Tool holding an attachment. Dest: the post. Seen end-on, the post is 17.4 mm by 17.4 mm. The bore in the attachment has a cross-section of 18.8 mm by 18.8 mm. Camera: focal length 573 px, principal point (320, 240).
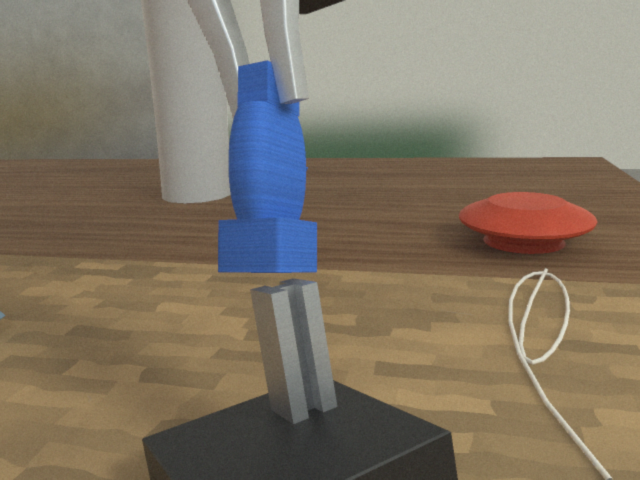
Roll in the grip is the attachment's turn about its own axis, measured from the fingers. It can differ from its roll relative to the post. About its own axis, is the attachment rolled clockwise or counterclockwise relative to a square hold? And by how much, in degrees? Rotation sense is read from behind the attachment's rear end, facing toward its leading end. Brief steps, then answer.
Across its leading end, its midline runs from (238, 272) to (300, 272)
Square in the fingers, that would run from (239, 272) to (299, 272)
So it's rolled about 2° counterclockwise
Final answer: Counterclockwise, 2°
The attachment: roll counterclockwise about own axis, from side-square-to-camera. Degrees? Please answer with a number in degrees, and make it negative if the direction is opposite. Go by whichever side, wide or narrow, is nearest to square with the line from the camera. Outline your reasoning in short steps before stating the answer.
Across its leading end, its midline runs from (238, 272) to (300, 272)
Square to the camera, that would run from (231, 272) to (305, 272)
So it's rolled about 34° clockwise
Final answer: -34
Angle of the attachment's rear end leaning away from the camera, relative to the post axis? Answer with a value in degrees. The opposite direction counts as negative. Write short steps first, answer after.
If it were straight, the attachment would be seen about 81° from end-on
It's seen about 90° from end-on
Its rear end leans 90 - 81 = 9° away from the camera, so its leading end points towards the camera
Final answer: 9
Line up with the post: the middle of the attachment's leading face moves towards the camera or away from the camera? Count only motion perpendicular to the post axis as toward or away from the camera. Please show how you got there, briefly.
Leading end at (268, 272), post at (282, 285)
Gap along the axis ≈ 4.1 mm
Pushed straight on, it lands at (270, 283)
Its miss has a component of 4.2 px away from the camera
Scale that way ≈ 0.5 px/mm
Offset = 4.2 / 0.5 = 8.4 mm
Final answer: Towards
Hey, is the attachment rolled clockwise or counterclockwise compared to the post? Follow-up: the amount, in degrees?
Counterclockwise, 32°
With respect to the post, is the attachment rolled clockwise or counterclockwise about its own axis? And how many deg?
Counterclockwise, 32°
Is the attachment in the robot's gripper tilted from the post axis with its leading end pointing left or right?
Left
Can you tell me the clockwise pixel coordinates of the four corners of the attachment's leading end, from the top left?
(215, 272), (259, 272), (319, 272), (279, 272)
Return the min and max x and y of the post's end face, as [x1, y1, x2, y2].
[252, 278, 314, 294]
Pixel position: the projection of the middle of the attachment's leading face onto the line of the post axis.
(280, 274)
